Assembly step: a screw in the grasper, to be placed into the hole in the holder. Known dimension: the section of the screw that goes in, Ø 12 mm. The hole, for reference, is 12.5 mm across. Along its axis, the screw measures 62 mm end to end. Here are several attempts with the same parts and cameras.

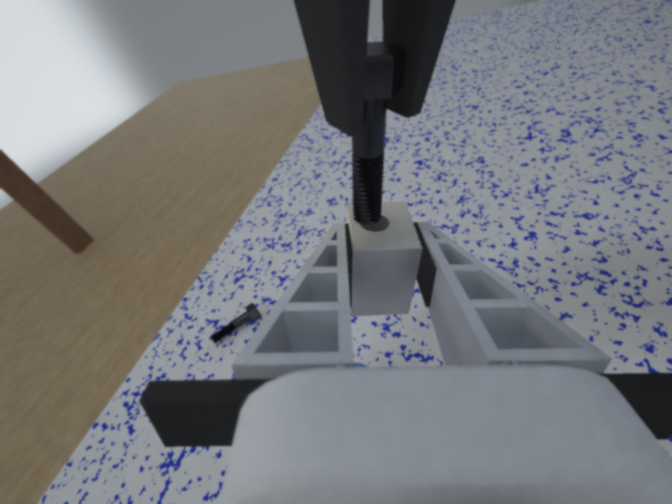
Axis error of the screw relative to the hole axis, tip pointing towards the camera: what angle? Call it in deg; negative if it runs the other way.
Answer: -2

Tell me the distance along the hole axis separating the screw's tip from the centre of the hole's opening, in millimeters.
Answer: 0.4

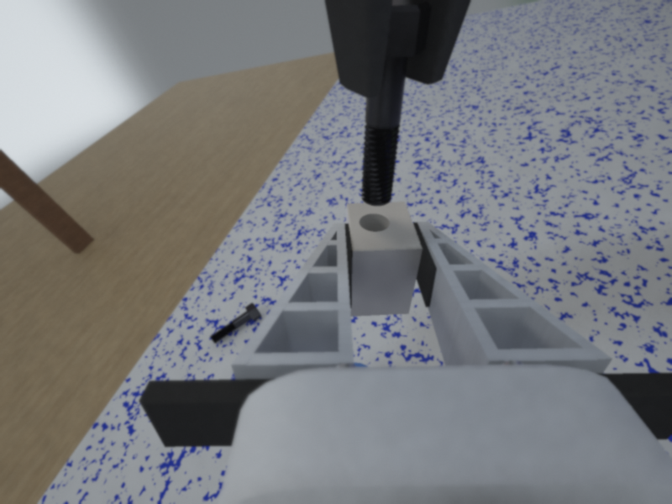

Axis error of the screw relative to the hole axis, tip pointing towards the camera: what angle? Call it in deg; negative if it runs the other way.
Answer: 0

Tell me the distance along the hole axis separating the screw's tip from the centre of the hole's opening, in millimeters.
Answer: 11.5

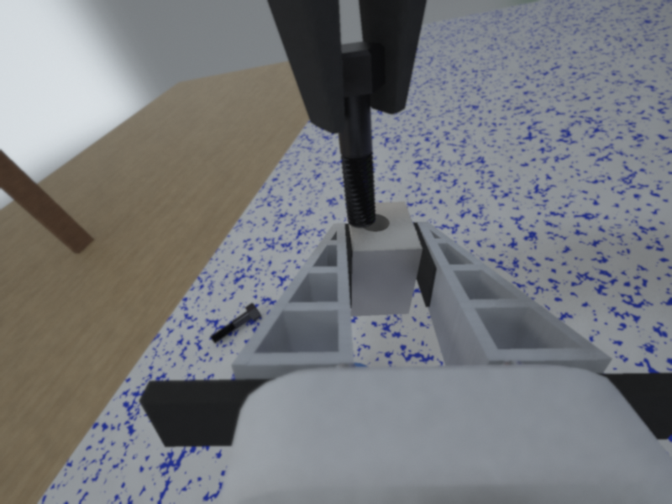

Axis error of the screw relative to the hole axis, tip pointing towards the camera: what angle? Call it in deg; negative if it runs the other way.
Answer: 2

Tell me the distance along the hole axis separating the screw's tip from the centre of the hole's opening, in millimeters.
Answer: 0.8

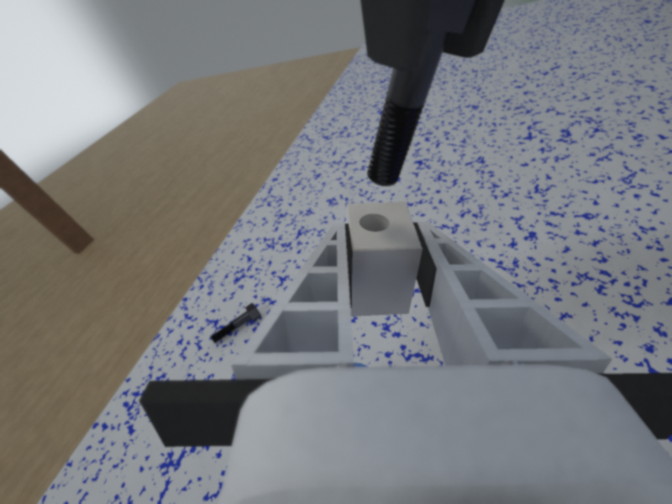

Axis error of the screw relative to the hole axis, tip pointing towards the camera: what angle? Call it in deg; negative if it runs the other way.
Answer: -9

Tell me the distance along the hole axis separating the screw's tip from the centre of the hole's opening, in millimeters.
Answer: 22.1

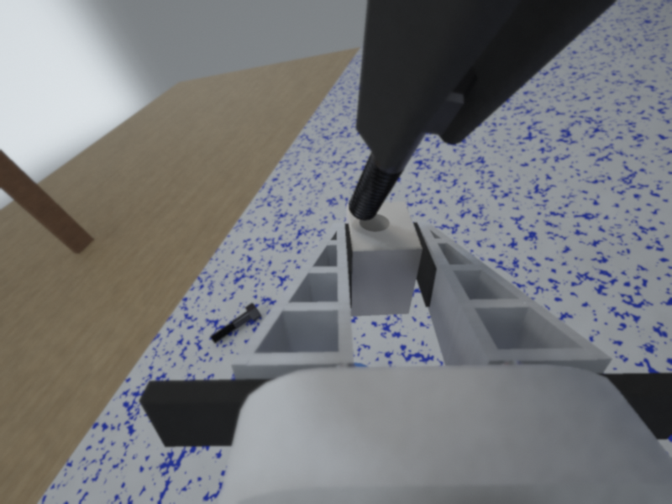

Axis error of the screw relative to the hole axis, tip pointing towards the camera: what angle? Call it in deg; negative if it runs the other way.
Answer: -22

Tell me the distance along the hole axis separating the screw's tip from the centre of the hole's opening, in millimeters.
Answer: 8.5

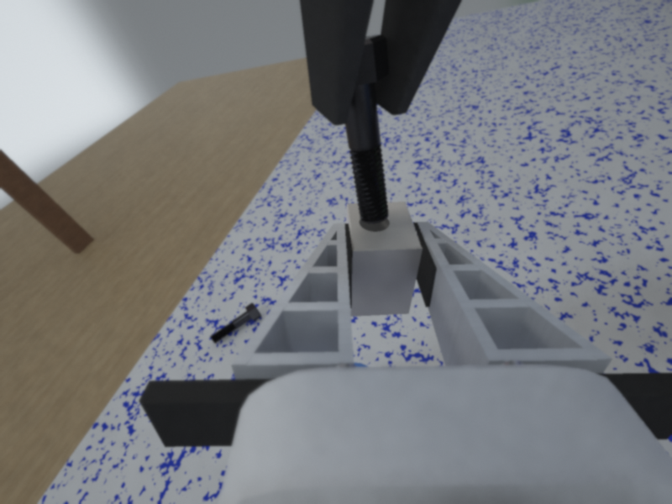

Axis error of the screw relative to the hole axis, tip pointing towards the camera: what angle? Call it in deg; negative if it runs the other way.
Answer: 6

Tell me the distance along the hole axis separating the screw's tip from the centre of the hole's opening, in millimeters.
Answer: 2.7

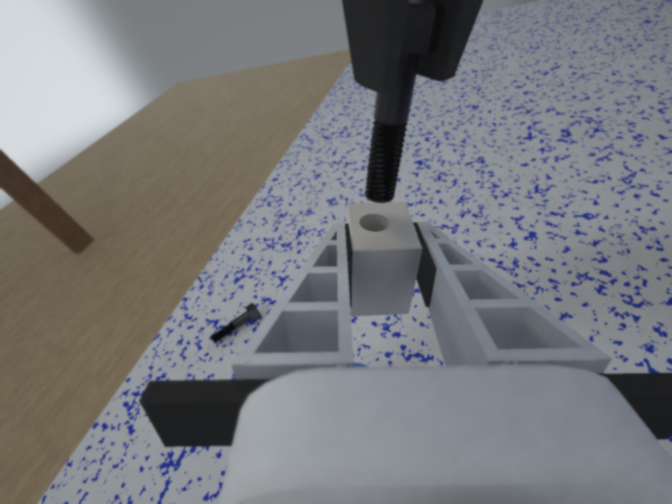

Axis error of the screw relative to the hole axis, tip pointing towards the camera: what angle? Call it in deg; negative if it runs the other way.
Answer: 2

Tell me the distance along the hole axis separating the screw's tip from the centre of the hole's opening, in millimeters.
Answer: 11.4

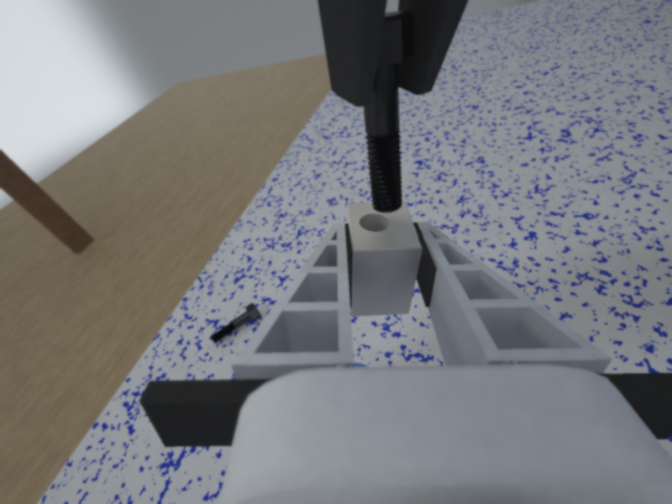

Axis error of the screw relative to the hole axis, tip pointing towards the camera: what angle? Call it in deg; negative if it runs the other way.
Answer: 3

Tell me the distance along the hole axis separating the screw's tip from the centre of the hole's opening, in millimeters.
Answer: 8.7
